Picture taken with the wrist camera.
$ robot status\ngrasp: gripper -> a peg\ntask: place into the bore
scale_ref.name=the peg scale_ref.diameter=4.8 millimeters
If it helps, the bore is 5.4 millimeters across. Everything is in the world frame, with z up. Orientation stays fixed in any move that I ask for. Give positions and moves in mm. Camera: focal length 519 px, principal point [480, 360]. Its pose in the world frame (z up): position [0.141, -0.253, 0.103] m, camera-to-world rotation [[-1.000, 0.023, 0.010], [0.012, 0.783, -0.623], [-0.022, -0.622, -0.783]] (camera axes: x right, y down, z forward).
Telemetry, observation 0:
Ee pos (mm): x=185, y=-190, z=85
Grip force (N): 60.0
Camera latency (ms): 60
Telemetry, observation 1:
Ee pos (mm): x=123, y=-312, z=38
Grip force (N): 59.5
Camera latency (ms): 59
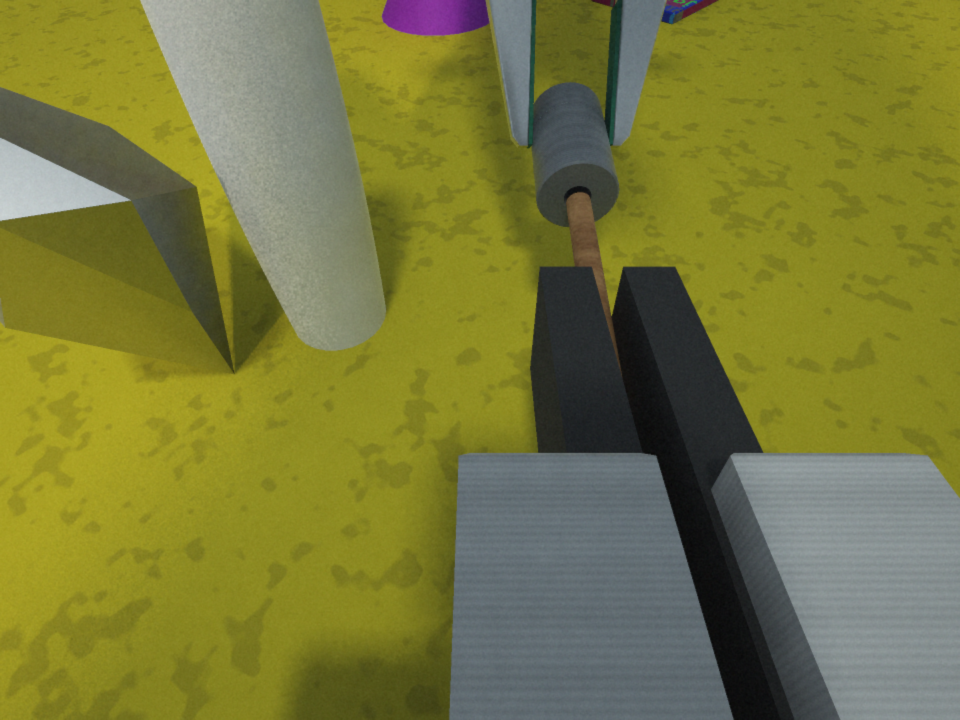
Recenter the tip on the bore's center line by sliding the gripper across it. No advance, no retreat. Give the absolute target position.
x=123, y=-312, z=38
